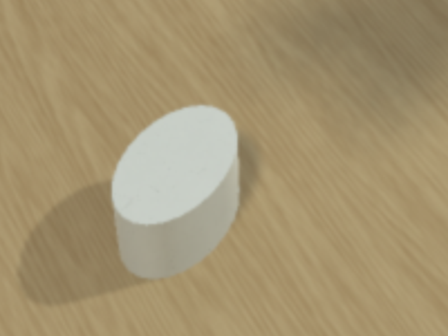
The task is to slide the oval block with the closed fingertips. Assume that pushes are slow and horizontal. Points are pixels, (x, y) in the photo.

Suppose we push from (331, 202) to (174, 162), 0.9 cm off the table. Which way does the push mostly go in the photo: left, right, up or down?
left

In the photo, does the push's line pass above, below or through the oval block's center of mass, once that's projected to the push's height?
Above it

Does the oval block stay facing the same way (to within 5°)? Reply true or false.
false
